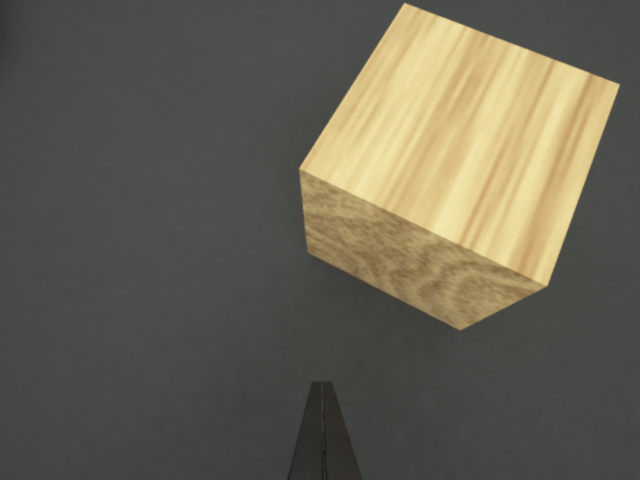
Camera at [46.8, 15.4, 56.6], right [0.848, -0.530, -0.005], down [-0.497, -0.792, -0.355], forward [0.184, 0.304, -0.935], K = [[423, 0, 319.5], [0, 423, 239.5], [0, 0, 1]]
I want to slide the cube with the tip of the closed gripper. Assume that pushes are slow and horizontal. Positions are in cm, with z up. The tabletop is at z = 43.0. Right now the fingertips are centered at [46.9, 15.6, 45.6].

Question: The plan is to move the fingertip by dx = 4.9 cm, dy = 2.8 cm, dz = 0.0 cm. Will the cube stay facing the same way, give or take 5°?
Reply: Yes

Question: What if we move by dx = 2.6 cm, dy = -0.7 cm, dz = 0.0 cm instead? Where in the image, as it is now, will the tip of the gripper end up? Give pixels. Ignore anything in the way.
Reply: [426, 361]

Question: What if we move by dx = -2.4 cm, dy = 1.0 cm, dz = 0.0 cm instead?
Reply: [215, 415]

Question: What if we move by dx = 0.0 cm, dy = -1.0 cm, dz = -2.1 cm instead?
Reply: [340, 425]
